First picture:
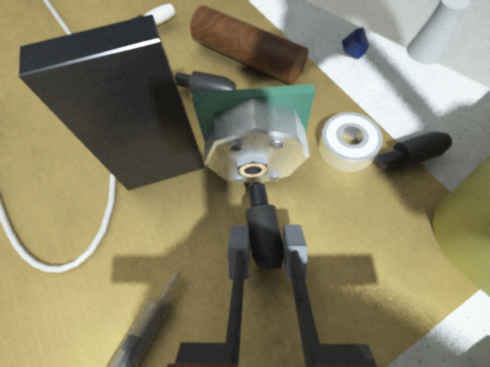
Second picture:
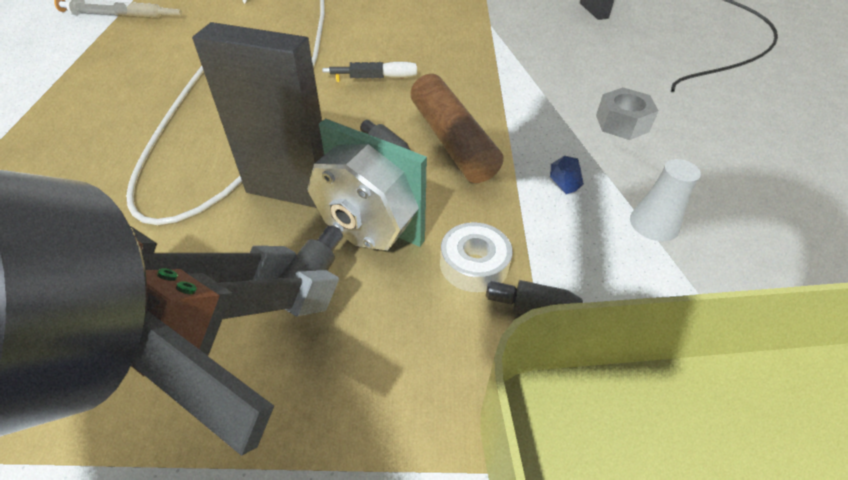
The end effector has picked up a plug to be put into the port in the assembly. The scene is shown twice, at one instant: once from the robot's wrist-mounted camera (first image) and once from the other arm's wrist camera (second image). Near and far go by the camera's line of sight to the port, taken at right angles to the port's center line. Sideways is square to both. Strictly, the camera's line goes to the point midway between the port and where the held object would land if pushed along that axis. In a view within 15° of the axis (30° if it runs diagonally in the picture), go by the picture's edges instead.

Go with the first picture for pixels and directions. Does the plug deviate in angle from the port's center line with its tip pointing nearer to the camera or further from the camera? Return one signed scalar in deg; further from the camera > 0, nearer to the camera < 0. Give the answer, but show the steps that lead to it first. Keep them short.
Tip at (256, 184)
30 mm back along its center line: (265, 241)
If it were straight, that would be at (260, 241)
The difference has a component of 0.9 px further from the camera
At about 0.55 px/mm, that's 0.9 / 0.55 = 1.6 mm
Its tail end leans asin(1.6 / 30) = 3° that way, so its tip points nearer to the camera
So: -3
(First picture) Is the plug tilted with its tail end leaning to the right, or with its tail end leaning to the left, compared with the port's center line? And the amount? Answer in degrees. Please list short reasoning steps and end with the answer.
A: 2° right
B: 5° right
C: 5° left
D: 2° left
Tip at (256, 184)
30 mm back along its center line: (265, 241)
If it were straight, that would be at (260, 241)
The difference has a component of 5.8 px to the right
At about 2.09 px/mm, that's 5.8 / 2.09 = 2.8 mm
Its tail end leans asin(2.8 / 30) = 5° that way, so its tip points to the left
So: B
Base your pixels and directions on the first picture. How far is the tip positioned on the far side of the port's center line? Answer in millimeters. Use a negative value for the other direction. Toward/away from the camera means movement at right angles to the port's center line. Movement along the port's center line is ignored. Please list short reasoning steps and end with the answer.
The first picture: tip at (256, 184), port at (253, 170)
The second picture: tip at (336, 230), port at (343, 216)
Let g be the gap along the axis, d the offset away from the first picture's camera, and s the offset to the right in the first picture
s ≈ 1.0 mm
In the first picture it looks 7.5 mm out along the axis: 0.88 g + 0.47 d = 7.5
In the second picture it looks 2.2 mm across the axis (right is positive): 0.57 d + 0.82 s = 2.2
Solving: g = 7.2 mm, d = 2.4 mm
So: +2.4
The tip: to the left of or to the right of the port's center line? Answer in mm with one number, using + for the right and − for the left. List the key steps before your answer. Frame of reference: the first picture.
Tip at (256, 184), port at (253, 170)
Gap along the axis ≈ 7.2 mm
Pushed straight in, it lands at (255, 172)
Its miss has a component of 1.9 px to the right
Scale that way ≈ 1.9 px/mm
Offset = 1.9 / 1.9 = 1.0 mm
So: +1.0
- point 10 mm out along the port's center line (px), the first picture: (254, 187)
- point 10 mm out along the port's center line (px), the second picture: (330, 229)
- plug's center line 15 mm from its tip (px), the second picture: (319, 252)
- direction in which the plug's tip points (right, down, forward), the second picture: [0.42, -0.71, 0.57]
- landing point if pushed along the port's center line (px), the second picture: (345, 221)
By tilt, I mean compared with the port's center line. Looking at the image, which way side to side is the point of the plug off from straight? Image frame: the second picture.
Left
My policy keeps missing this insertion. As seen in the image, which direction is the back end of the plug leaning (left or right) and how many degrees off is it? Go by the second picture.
Right, 6 degrees
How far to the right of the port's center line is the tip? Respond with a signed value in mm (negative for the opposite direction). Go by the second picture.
+2.2
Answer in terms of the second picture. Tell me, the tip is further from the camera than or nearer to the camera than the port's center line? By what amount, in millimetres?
1.4 mm further
